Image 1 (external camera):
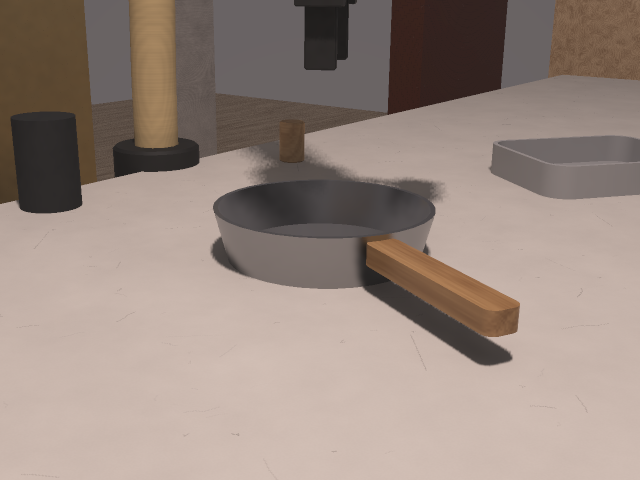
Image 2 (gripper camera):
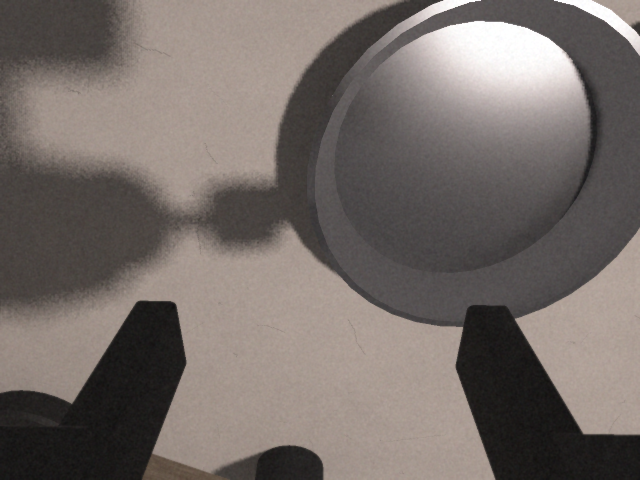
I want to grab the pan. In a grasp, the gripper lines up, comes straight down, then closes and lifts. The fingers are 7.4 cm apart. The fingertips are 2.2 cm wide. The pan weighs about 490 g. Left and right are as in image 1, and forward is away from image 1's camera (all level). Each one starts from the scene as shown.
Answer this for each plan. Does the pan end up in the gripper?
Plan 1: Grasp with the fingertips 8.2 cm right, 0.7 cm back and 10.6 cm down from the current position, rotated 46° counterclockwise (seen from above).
No.
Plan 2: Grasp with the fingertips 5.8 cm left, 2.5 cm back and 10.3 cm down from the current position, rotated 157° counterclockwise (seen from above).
No.
